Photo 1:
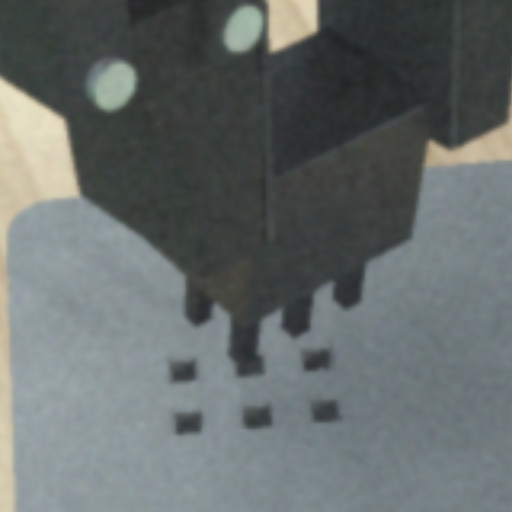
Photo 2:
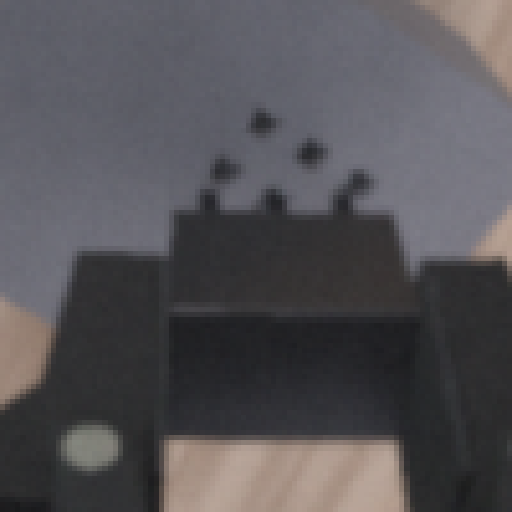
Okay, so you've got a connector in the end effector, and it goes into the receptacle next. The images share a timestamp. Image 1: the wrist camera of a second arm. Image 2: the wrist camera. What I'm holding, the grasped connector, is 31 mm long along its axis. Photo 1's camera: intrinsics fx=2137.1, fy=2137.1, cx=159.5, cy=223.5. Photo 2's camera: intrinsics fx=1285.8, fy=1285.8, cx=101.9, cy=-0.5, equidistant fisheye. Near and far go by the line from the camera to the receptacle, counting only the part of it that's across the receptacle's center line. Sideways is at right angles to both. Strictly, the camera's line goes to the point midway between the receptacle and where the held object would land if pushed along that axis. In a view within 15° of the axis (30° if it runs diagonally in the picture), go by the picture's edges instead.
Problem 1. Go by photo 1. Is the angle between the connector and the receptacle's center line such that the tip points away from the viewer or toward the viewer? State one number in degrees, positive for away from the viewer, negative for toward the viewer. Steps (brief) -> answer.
If it were straight, the connector would be seen about 43° from end-on
It's seen about 46° from end-on
Its back end leans 46 - 43 = 3° away from the viewer, so its tip points toward the viewer
So: -3
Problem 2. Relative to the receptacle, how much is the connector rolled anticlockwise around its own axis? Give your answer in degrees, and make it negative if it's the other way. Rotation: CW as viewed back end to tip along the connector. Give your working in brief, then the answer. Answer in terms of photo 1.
Across its tip, its midline runs from [243, 284] to [301, 334]
Matched to the receptacle, that would run from [267, 278] to [277, 340]
So it's rolled about 34° anticlockwise
So: 34
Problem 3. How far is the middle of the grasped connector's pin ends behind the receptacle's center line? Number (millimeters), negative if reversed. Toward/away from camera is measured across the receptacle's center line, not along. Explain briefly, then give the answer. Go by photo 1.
Photo 1: tip at [272, 309], receptacle at [253, 388]
Photo 2: tip at [272, 229], receptacle at [292, 180]
Let g be the gap along the axis, d the offset away from photo 1's camera, and s the offset to the right in photo 1
s ≈ 2.4 mm
In photo 1 it looks 9.2 mm out along the axis: 0.65 g + 0.76 d - 0.01 s = 9.2
In photo 2 it looks -4.4 mm across the axis (right is positive): -0.88 d - 0.47 s = -4.4
Solving: g = 9.8 mm, d = 3.7 mm
So: 3.7
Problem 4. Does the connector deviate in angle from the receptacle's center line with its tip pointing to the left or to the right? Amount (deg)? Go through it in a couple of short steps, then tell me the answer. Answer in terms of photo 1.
Tip at [272, 309]
30 mm back along its center line: [295, 108]
If it were straight, that would be at [269, 118]
The difference has a component of 26.7 px to the right
At about 9.36 px/mm, that's 26.7 / 9.36 = 2.9 mm
Its back end leans asin(2.9 / 30) = 6° that way, so its tip points to the left
So: Left, 6°
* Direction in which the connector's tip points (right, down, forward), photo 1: [-0.05, 0.75, 0.66]
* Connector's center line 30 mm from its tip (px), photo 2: [289, 375]
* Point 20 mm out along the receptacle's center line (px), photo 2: [324, 263]
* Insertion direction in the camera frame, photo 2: [-0.06, -0.35, 0.93]
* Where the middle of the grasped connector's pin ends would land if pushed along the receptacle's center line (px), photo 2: [259, 190]
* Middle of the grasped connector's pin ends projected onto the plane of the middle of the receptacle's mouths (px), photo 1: [273, 364]
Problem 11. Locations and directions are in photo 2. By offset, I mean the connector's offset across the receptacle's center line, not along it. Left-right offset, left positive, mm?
4.4 mm
